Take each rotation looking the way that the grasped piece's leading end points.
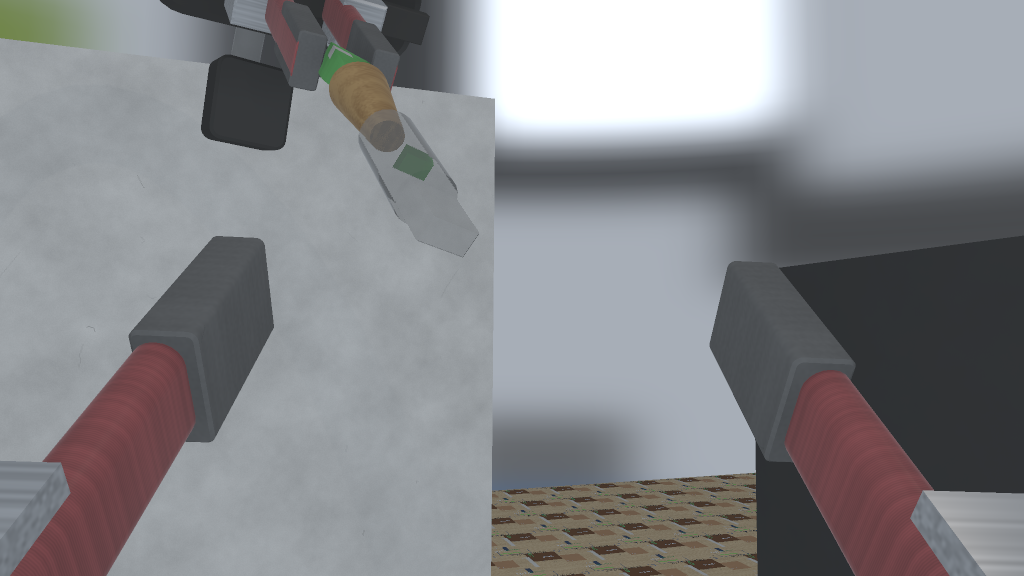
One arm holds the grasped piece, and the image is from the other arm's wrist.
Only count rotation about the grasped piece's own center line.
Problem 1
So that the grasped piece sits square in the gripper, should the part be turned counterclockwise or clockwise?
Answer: Clockwise

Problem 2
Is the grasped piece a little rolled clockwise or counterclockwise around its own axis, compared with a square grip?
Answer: Counterclockwise
